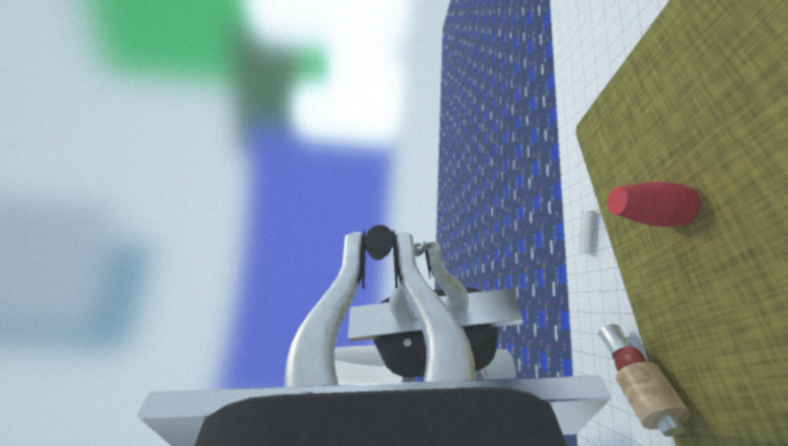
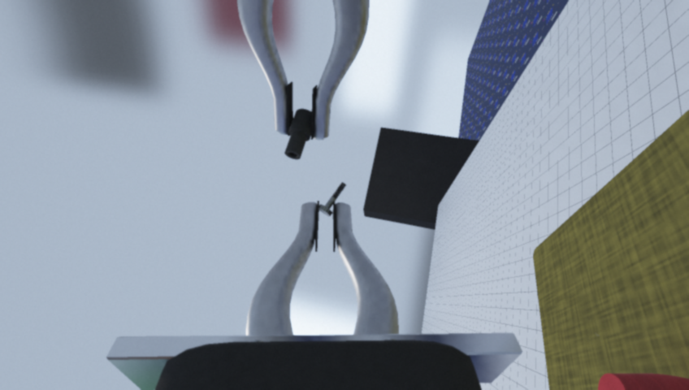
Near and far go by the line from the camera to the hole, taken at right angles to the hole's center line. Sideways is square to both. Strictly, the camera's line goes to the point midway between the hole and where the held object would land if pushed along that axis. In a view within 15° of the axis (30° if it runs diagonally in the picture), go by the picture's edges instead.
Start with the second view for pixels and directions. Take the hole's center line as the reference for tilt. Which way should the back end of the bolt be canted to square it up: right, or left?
It should be canted right.
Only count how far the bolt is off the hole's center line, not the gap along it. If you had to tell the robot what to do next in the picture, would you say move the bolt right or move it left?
I'd say move it left.
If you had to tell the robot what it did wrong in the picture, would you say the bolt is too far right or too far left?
I'd say it's too far right.
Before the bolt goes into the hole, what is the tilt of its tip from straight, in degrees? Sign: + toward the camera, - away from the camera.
+7.5°
